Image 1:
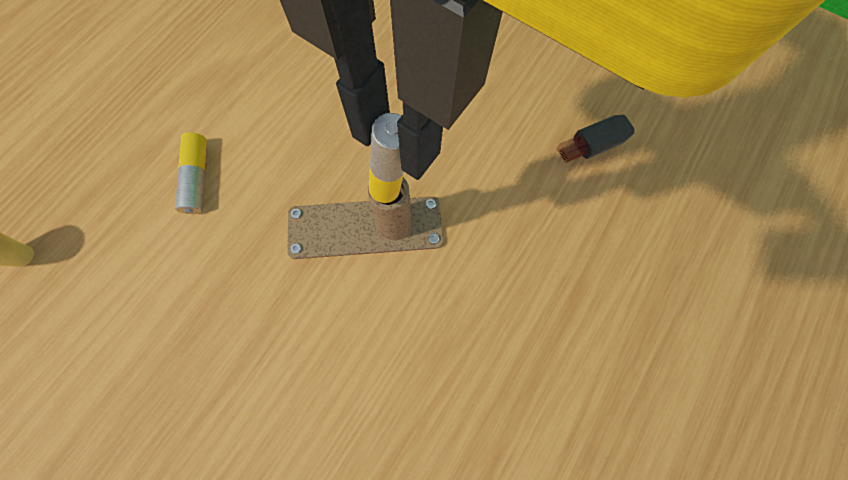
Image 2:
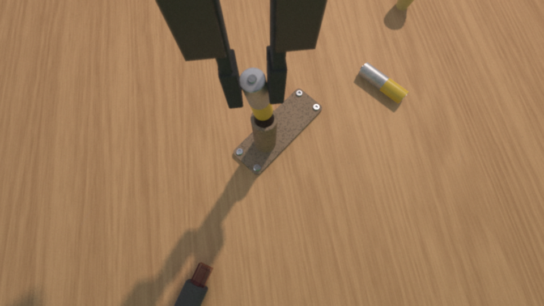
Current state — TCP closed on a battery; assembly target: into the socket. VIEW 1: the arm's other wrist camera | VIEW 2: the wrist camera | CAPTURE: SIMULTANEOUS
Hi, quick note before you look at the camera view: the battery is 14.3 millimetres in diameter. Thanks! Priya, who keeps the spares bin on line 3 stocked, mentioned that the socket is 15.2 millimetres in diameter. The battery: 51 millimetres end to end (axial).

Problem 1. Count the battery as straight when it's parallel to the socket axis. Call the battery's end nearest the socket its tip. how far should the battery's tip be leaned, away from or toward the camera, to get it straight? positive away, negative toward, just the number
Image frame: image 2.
-6°

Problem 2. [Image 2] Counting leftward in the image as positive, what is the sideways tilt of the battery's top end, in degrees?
5°

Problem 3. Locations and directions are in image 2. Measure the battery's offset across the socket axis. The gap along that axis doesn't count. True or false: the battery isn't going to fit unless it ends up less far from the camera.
True

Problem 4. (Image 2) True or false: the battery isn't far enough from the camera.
False
